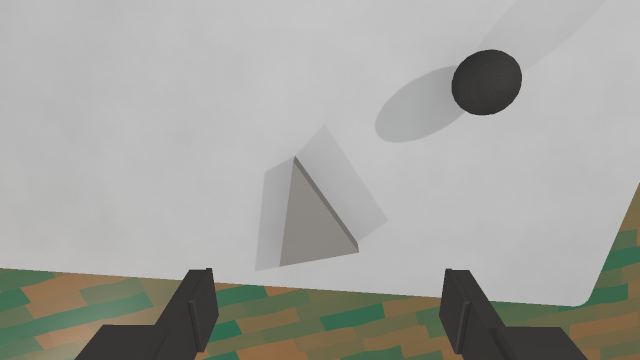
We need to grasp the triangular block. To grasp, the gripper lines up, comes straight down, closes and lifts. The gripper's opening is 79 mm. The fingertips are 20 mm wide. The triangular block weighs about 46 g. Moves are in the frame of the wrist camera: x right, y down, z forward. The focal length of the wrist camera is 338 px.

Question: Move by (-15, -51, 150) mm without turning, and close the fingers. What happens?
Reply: It's held firmly, and lifts cleanly.
